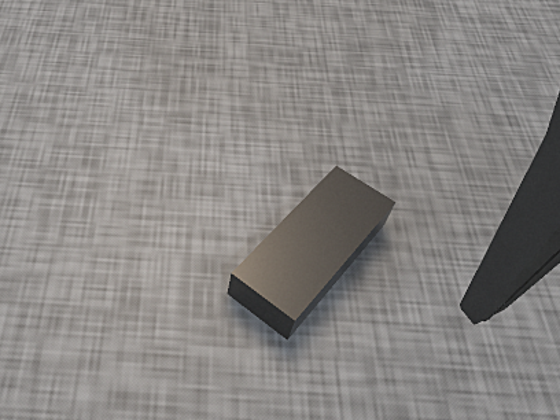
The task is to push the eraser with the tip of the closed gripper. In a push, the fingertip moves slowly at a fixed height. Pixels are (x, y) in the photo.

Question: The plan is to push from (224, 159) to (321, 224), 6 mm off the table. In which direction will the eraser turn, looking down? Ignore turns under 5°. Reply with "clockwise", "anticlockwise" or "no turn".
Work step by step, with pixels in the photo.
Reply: In the photo, it goes mostly right.
The center of mass is at (313, 247).
The push's line passes above the center of mass.
Pushing right, above the center of mass, turns it clockwise.
Answer: clockwise
